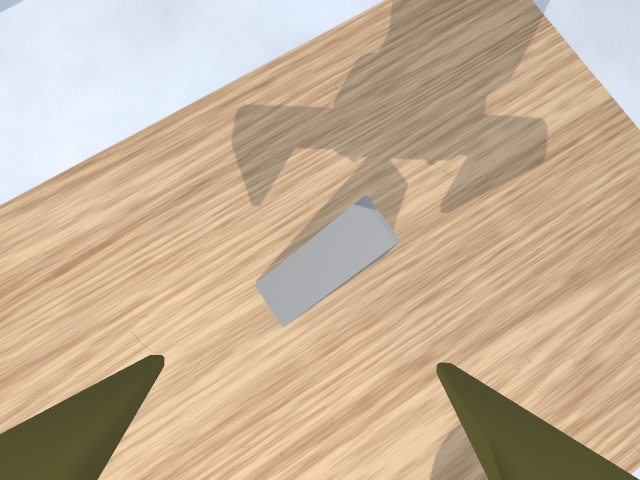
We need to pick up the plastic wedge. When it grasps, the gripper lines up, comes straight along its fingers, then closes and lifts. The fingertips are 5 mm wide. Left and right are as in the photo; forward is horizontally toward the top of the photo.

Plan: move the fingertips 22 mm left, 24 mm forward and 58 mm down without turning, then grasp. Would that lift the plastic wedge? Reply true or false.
false

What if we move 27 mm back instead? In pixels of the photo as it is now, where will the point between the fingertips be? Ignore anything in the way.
[301, 462]

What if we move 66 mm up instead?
[300, 399]
